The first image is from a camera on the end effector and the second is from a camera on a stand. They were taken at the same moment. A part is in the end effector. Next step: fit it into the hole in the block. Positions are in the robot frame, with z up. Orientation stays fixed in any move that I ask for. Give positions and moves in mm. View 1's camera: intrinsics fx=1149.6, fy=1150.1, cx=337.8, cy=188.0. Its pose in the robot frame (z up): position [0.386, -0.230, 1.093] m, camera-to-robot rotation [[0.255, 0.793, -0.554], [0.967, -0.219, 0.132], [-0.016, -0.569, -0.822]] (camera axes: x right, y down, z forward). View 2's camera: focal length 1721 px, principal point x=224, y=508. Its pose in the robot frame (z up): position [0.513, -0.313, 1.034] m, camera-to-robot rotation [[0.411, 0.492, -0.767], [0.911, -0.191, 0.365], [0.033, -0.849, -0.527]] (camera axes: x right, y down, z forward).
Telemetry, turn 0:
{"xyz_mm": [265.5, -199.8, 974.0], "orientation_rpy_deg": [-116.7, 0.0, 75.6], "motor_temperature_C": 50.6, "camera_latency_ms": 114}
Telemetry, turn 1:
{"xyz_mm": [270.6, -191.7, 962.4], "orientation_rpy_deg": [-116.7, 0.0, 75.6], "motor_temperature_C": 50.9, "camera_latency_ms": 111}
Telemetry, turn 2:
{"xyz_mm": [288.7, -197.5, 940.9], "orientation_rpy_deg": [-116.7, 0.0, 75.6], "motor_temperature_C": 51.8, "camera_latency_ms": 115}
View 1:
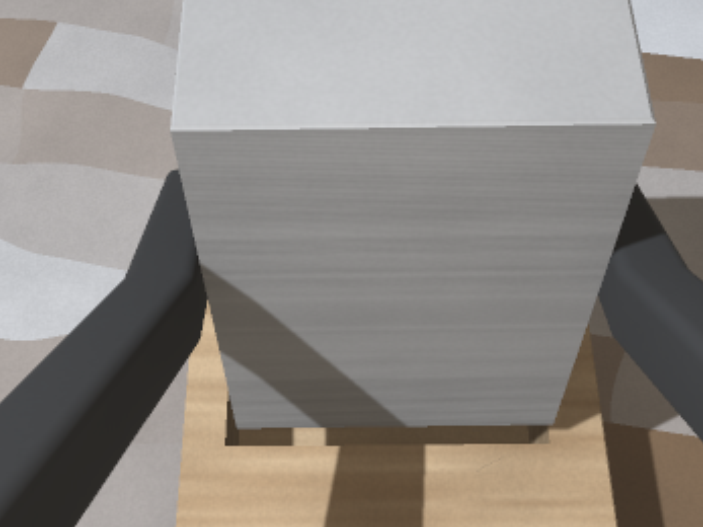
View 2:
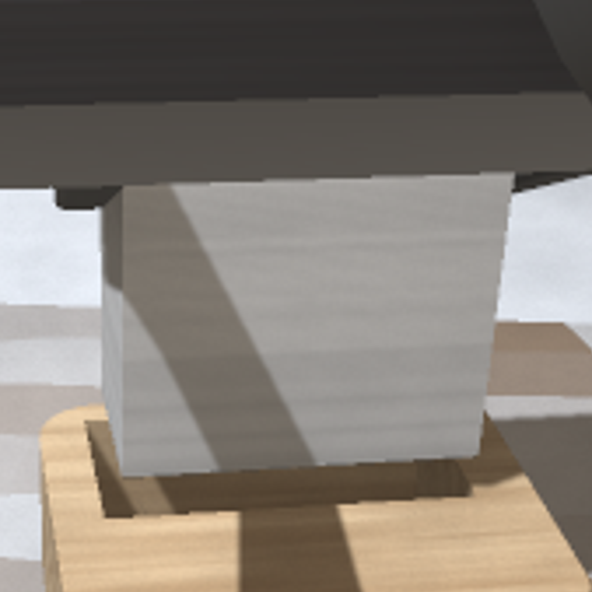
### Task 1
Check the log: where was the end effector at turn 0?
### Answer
[265.5, -199.8, 974.0]
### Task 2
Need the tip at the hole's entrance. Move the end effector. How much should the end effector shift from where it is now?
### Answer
[-1.2, -0.9, -6.5]
